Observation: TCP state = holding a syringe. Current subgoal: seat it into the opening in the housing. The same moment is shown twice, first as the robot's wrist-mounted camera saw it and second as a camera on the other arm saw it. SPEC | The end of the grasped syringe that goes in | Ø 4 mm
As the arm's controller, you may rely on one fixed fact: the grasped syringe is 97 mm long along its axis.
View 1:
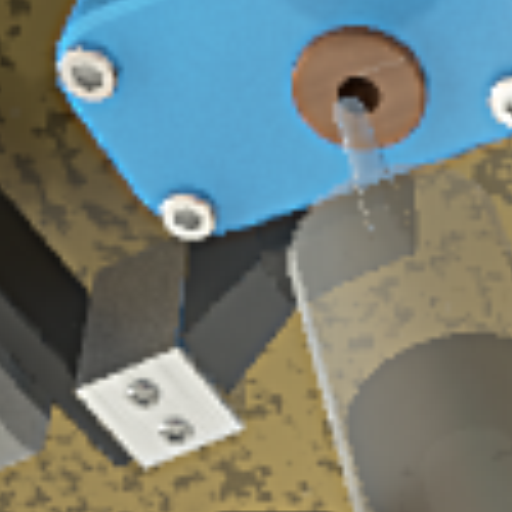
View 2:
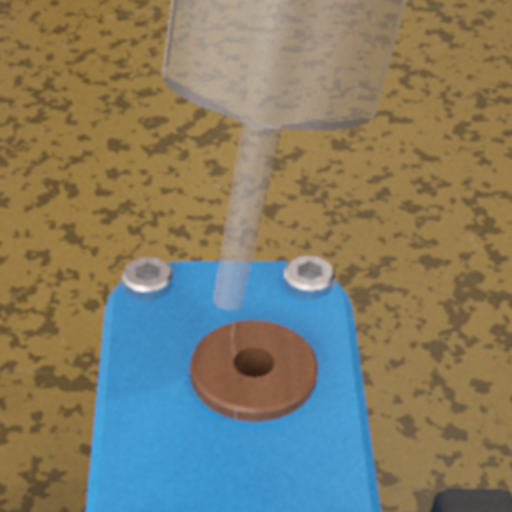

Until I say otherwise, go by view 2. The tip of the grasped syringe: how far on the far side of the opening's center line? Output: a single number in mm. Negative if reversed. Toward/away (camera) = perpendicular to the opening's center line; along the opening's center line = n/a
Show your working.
View 2: tip at (227, 302), opening at (253, 362)
View 1: tip at (349, 109), opening at (359, 95)
Let g be the gap along the axis, d the offset away from view 2's camera, and s the offset to the right in view 2
s ≈ -3.3 mm
In view 2 it looks 6.5 mm out along the axis: 0.69 g + 0.72 d + 0.02 s = 6.5
In view 1 it looks 1.6 mm out along the axis: 0.55 g - 0.45 d + 0.71 s = 1.6
Solving: g = 8.2 mm, d = 1.3 mm
Answer: 1.3
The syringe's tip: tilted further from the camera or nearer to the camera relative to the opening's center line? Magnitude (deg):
nearer, 15°
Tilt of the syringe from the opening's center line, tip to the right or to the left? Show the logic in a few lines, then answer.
Tip at (227, 302)
20 mm back along its center line: (262, 125)
If it were straight, that would be at (230, 146)
The difference has a component of 30.9 px to the right
At about 10.33 px/mm, that's 30.9 / 10.33 = 3.0 mm
Its back end leans asin(3.0 / 20) = 9° that way, so its tip points to the left
Answer: left
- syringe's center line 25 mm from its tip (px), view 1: (401, 262)
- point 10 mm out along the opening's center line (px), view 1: (350, 147)
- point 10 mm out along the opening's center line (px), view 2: (257, 298)
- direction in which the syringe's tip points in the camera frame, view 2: [-0.14, 0.78, 0.61]
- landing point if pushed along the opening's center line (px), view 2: (226, 354)
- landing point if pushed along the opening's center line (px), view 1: (356, 67)
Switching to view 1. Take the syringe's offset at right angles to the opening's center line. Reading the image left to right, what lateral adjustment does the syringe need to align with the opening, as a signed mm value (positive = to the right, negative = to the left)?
+0.8 mm
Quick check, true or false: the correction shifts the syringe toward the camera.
False
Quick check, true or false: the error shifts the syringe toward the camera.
True
